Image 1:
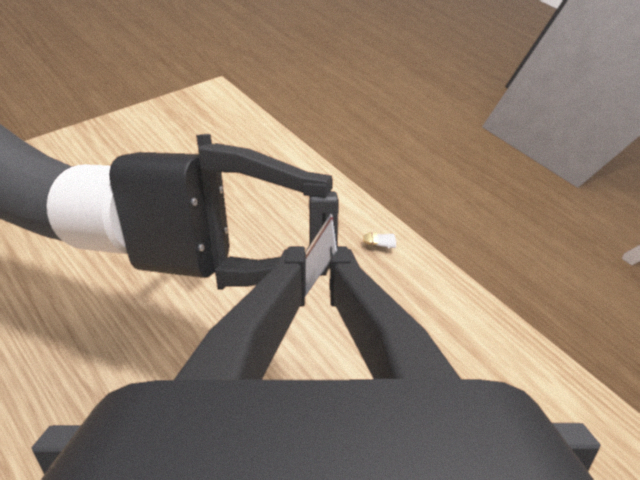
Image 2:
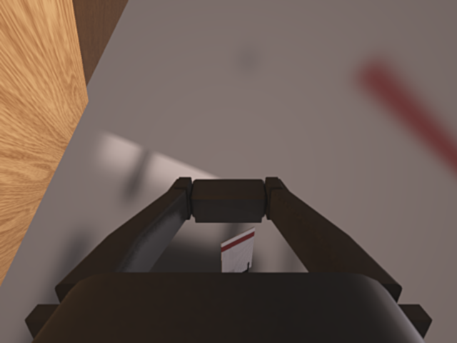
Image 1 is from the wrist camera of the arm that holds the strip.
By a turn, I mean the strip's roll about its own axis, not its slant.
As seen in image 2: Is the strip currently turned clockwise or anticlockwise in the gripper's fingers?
anticlockwise

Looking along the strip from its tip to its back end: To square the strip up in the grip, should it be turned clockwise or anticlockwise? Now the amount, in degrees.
clockwise, 31°

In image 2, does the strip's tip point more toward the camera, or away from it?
toward
